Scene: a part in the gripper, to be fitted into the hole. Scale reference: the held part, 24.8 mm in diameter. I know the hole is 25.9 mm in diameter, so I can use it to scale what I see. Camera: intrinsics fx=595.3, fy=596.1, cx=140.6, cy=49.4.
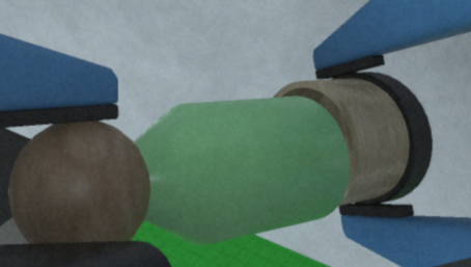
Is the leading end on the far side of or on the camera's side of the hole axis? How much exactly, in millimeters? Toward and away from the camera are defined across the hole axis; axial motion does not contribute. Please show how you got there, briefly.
Leading end at [300, 157], hole at [305, 144]
Gap along the axis ≈ 12.5 mm
Pushed straight in, it lands at [341, 151]
Its miss has a component of 33.8 px towards the camera
Scale that way ≈ 3.51 px/mm
Offset = 33.8 / 3.51 = 9.6 mm
=> 9.6 mm to the camera's side
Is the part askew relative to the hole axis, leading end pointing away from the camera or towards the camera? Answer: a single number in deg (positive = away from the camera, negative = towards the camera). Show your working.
Leading end at [300, 157]
50 mm back along its center line: [78, 189]
If it were straight, that would be at [78, 189]
The difference has a component of 0.0 px away from the camera
At about 2.74 px/mm, that's 0.0 / 2.74 = 0.0 mm
Its back end leans asin(0.0 / 50) = 0° that way
=> 0
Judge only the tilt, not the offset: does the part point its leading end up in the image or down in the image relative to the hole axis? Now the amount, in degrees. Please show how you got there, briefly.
Leading end at [300, 157]
50 mm back along its center line: [78, 189]
If it were straight, that would be at [78, 189]
The difference has a component of 0.0 px up in the image
At about 6.49 px/mm, that's 0.0 / 6.49 = 0.0 mm
Its back end leans asin(0.0 / 50) = 0° that way
=> 0 deg
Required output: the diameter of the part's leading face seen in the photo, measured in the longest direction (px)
120
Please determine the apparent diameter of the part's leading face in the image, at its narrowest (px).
87
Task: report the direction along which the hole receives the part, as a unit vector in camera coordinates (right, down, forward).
[0.85, 0.00, 0.53]
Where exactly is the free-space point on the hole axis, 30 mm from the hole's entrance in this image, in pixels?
[201, 157]
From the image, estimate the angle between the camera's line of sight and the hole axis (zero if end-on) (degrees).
43
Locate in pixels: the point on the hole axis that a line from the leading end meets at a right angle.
[265, 149]
